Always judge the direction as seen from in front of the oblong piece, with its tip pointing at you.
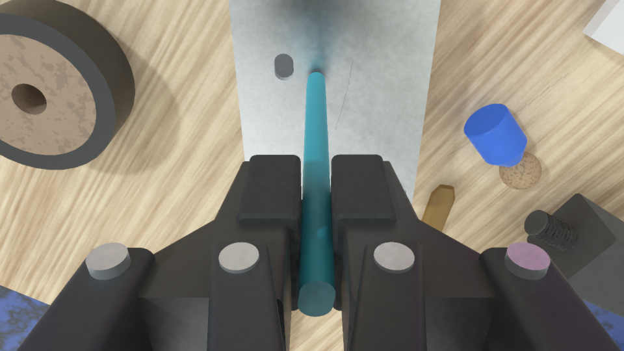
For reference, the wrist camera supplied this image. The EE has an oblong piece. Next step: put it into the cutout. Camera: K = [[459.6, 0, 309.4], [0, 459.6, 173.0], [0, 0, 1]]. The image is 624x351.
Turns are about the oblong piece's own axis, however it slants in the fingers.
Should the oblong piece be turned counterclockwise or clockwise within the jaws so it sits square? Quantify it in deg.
7 degrees clockwise
